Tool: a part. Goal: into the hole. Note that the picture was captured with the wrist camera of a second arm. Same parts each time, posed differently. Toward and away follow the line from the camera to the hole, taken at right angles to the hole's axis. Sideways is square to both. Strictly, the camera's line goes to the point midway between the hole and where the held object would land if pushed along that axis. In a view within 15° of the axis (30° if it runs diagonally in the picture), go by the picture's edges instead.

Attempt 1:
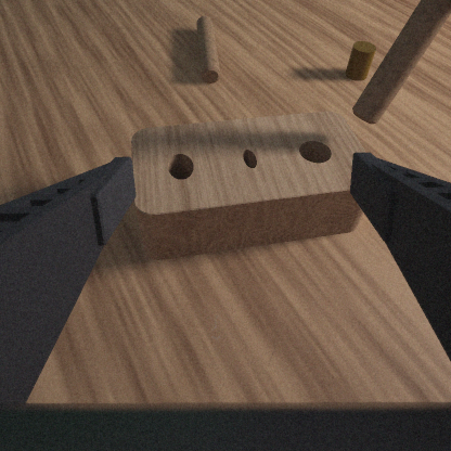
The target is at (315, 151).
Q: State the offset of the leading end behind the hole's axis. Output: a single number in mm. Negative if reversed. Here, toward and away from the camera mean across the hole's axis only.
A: 21.0
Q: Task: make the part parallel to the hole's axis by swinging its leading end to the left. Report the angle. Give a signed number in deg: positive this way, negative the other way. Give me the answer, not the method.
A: -15
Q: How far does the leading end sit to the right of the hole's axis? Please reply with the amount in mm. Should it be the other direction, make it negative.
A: 18.6

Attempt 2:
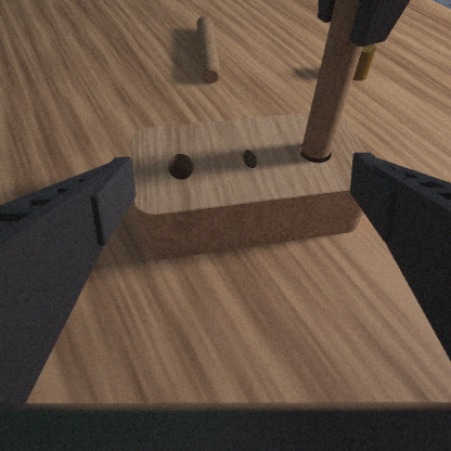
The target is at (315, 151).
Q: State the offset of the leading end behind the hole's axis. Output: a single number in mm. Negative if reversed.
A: 0.0
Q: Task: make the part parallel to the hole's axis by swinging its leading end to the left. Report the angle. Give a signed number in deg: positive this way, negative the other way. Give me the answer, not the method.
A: 0
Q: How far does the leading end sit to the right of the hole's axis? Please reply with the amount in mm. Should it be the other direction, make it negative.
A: 0.0

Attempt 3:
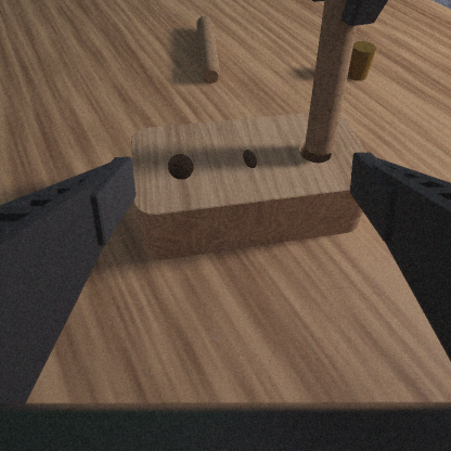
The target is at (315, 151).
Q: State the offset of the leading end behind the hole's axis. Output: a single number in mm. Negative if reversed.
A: -1.7
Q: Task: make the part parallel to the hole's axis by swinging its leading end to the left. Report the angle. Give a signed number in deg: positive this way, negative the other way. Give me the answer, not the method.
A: 6
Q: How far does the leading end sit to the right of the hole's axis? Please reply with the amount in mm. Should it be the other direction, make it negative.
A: 1.6

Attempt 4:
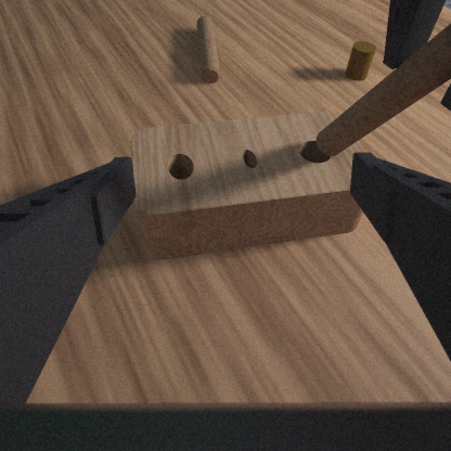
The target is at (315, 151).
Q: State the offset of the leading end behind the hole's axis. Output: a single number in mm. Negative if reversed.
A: 5.0
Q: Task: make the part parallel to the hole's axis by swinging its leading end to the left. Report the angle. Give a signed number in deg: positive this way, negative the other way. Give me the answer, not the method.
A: -21
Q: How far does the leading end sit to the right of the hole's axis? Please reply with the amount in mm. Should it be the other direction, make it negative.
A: 5.0

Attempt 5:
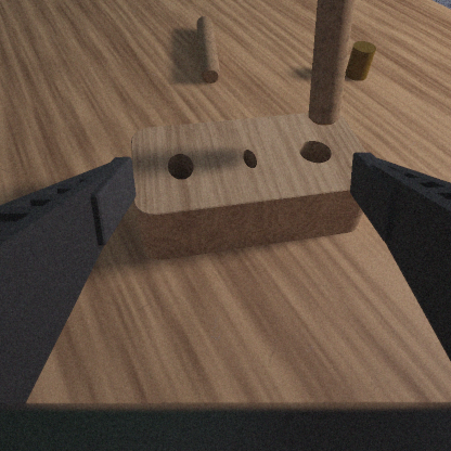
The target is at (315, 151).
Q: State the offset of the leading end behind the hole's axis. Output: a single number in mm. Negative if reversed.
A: 1.0
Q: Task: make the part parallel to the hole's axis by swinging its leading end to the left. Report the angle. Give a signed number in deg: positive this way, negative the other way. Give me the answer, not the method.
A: 8
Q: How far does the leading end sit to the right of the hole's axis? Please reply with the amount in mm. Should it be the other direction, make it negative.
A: -0.2

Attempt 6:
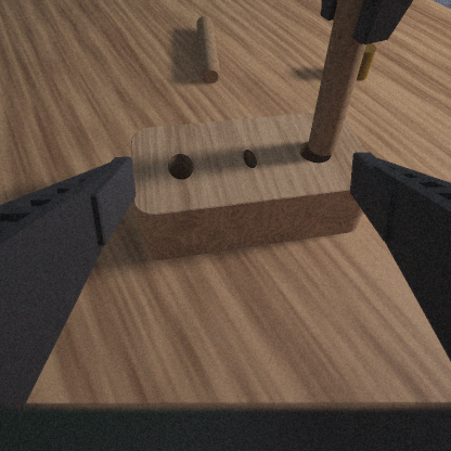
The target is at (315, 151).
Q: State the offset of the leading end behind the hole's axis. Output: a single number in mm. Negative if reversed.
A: 2.7
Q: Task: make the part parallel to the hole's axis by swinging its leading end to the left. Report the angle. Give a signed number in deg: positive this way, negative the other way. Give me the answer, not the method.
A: 2
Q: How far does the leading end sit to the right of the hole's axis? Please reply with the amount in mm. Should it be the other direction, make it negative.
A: 2.8

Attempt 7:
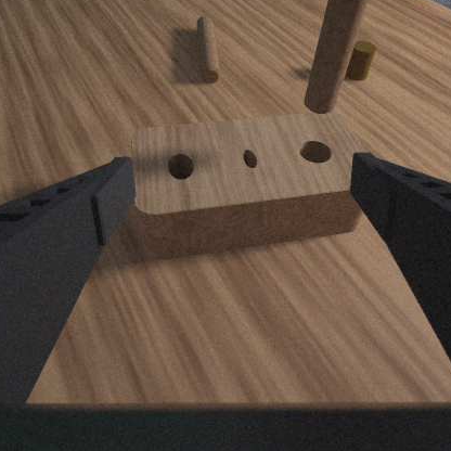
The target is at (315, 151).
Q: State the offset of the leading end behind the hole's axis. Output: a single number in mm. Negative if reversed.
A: 1.5
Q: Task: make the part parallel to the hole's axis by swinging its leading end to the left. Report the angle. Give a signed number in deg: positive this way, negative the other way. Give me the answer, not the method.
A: -1
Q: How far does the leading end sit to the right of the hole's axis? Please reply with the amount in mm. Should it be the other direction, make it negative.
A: -4.2

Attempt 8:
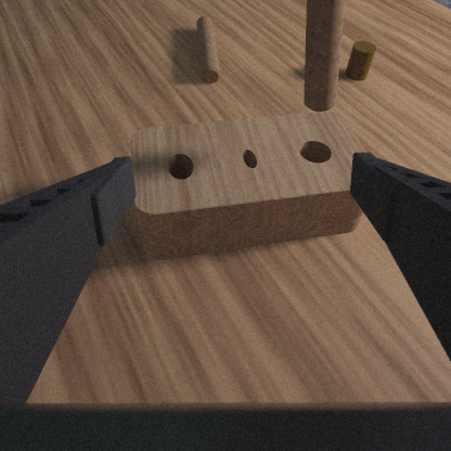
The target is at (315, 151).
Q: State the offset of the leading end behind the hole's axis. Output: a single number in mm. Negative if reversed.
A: 0.5
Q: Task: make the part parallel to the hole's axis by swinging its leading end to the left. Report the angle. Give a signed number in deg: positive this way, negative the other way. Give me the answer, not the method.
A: 9
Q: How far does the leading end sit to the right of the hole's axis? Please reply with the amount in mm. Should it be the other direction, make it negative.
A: -3.8
